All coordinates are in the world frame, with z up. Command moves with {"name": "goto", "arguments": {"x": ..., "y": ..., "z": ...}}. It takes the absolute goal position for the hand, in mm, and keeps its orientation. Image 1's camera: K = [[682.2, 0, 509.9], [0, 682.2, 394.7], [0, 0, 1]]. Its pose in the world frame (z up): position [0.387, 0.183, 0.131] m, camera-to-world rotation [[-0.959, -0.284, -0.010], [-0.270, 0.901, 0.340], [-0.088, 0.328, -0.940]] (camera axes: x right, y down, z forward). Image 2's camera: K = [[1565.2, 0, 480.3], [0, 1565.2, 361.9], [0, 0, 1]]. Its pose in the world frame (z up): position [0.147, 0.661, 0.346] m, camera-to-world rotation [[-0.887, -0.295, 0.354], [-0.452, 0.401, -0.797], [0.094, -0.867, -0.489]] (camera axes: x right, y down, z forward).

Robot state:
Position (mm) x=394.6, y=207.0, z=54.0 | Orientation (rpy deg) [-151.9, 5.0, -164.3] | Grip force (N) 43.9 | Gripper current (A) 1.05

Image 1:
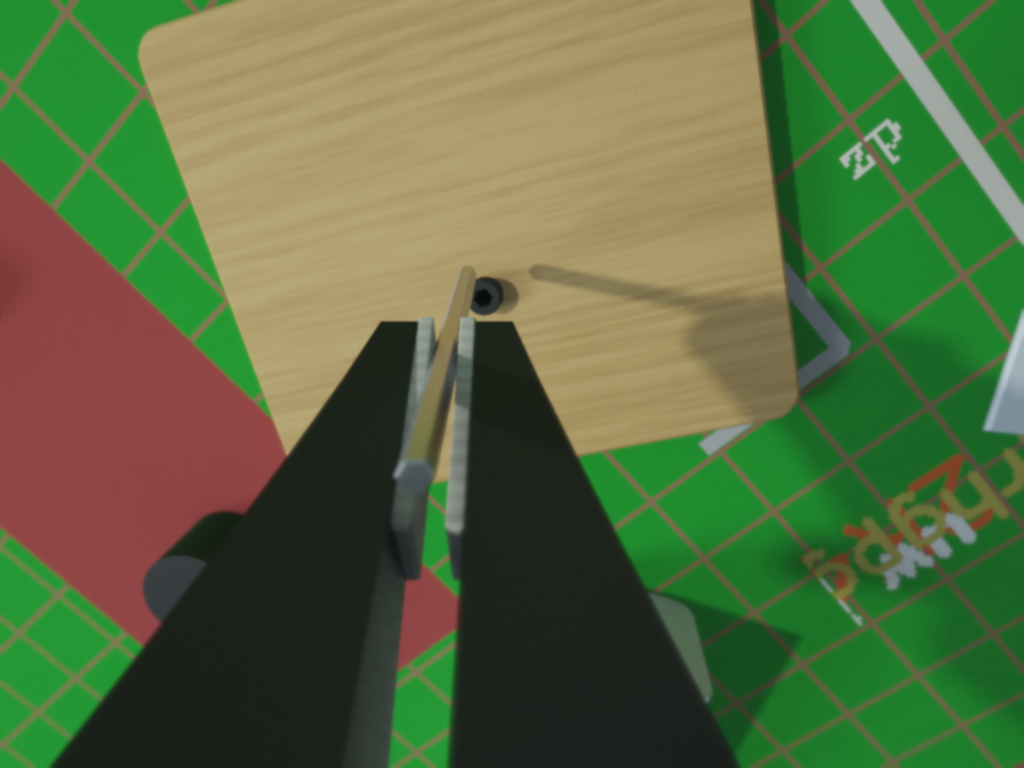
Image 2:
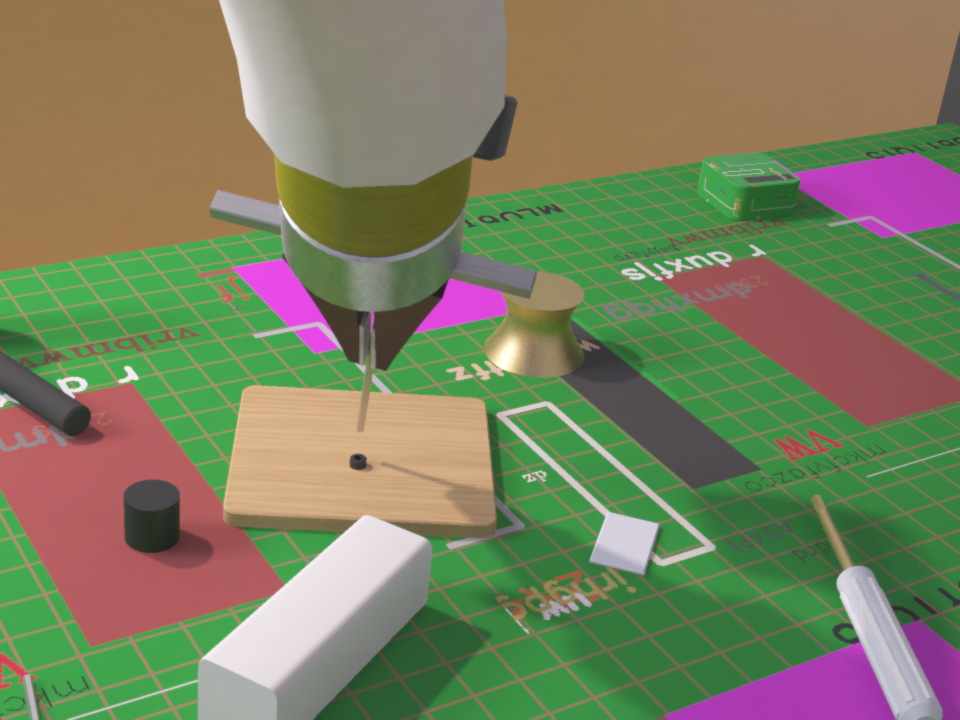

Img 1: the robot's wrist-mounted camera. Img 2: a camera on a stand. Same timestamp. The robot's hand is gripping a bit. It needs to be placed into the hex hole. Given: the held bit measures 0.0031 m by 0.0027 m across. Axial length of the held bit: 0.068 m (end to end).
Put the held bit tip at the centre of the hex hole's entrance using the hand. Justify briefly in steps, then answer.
Now at x=394.6, y=207.0, z=54.0
Move by x=-3.0, y=5.2, z=-8.7
x: 394.6 - 3.0 = 391.6
y: 207.0 + 5.2 = 212.2
z: 54.0 - 8.7 = 45.3
So: {"name": "goto", "arguments": {"x": 391.6, "y": 212.2, "z": 45.3}}
